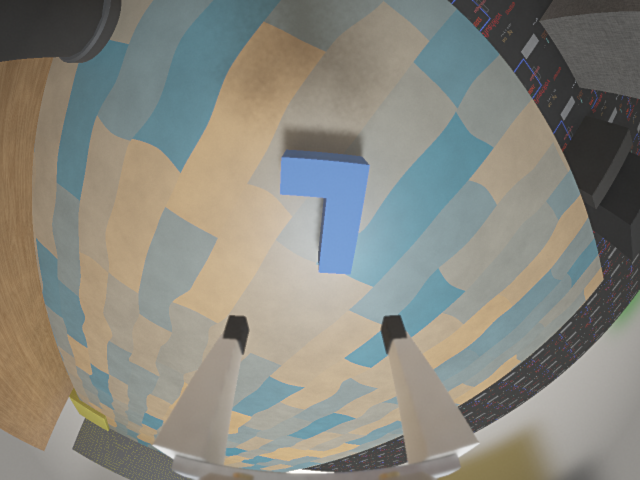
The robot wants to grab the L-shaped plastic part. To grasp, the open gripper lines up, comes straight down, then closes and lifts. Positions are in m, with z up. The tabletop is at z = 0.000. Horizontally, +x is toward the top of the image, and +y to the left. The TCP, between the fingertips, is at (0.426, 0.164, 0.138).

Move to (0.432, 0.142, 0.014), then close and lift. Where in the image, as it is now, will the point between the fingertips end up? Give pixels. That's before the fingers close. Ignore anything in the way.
(341, 207)

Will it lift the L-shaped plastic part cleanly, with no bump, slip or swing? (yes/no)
yes
